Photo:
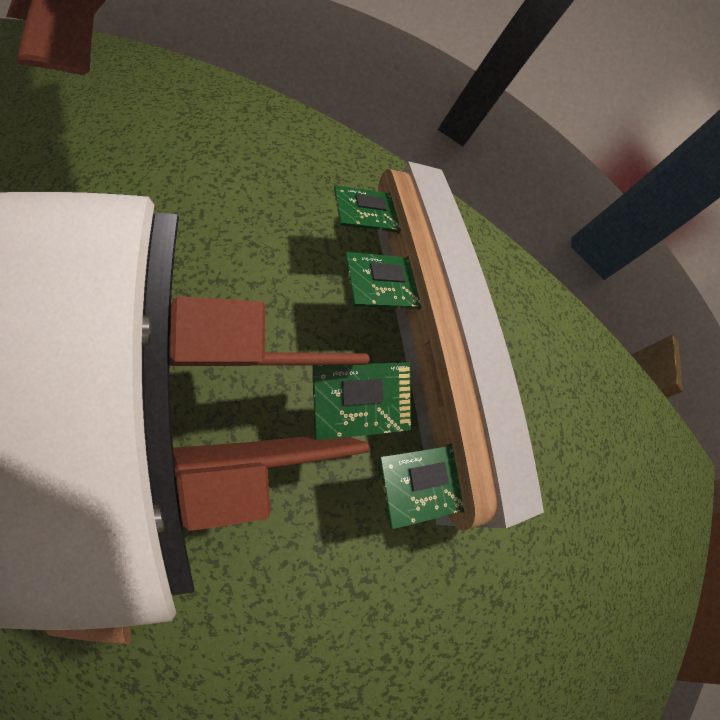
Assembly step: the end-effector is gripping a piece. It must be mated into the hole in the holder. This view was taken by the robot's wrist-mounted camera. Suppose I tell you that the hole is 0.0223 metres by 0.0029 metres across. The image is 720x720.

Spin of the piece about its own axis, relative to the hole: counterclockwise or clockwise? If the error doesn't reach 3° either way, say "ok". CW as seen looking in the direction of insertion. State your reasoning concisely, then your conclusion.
Across its leading end, its midline runs from (409,362) to (410,429)
Matched to the hole, that would run from (403,364) to (415,429)
So it's rolled about 21° clockwise
=> clockwise
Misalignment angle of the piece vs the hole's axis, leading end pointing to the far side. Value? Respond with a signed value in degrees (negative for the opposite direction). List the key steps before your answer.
Leading end at (409,396)
30 mm back along its center line: (315,403)
If it were straight, that would be at (315,403)
The difference has a component of 0.0 px to the far side
At about 0.88 px/mm, that's 0.0 / 0.88 = 0.0 mm
Its tail end leans asin(0.0 / 30) = 0° that way
=> 0
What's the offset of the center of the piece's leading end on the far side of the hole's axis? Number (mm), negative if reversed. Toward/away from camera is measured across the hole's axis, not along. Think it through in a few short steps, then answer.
Leading end at (409,396), hole at (434,373)
Gap along the axis ≈ 10.9 mm
Pushed straight in, it lands at (438,393)
Its miss has a component of 2.6 px to the near side
Scale that way ≈ 1.68 px/mm
Offset = 2.6 / 1.68 = 1.5 mm
=> -1.5
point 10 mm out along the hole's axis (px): (408,374)
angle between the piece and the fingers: 13°
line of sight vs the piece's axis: 61°
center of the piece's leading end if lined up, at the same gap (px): (405,374)
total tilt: 0°
